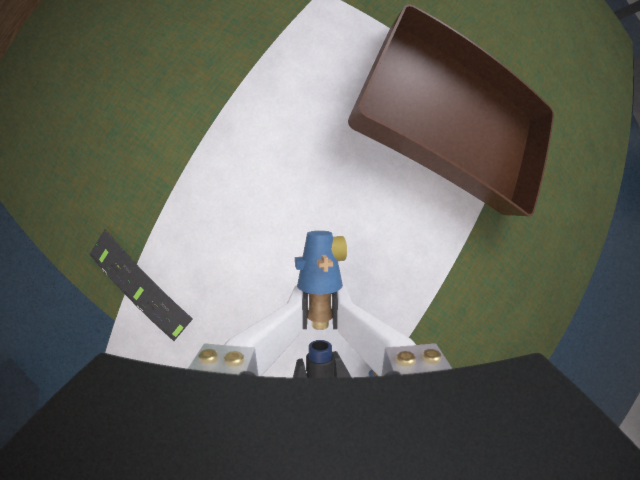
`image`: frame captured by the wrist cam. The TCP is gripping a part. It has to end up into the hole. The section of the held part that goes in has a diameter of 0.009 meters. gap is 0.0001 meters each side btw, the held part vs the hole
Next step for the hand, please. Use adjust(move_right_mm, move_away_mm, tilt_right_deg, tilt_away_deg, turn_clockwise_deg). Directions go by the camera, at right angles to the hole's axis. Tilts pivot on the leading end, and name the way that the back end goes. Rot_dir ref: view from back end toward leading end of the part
adjust(0.0, -2.1, 0, 0, 0)
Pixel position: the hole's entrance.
[320, 345]
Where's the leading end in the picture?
[320, 326]
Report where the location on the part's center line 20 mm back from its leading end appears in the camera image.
[319, 291]
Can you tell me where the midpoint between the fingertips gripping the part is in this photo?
[319, 299]
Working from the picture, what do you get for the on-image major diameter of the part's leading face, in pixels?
16
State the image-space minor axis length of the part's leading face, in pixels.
8
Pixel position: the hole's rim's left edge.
[311, 345]
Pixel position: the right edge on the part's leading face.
[328, 326]
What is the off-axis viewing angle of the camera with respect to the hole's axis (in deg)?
56
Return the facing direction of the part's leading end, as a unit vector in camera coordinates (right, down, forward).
[0.01, 0.97, 0.23]
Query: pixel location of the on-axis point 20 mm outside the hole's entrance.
[320, 313]
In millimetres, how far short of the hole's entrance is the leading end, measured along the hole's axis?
11.2 mm
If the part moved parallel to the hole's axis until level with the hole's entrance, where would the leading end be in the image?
[320, 343]
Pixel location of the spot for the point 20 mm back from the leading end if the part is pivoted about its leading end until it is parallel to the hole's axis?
[320, 291]
